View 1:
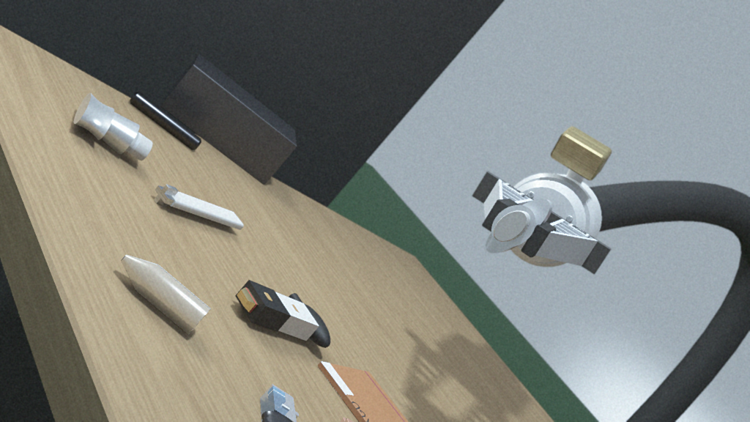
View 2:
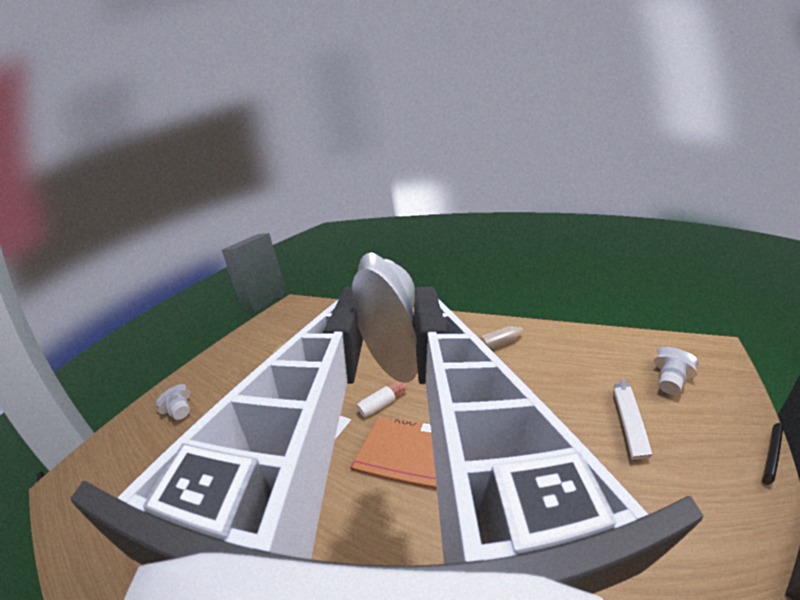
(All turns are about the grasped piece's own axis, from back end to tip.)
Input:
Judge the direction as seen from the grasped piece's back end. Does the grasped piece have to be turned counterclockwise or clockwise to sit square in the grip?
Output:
Clockwise

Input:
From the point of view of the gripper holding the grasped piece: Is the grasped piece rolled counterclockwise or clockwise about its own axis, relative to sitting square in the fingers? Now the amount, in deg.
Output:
Counterclockwise, 18 degrees

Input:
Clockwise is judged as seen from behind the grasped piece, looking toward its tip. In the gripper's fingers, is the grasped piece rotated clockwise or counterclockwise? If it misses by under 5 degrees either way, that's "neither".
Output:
Counterclockwise

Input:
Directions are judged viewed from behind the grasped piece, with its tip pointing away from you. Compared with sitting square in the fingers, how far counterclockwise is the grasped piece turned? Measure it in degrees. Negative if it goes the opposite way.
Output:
18
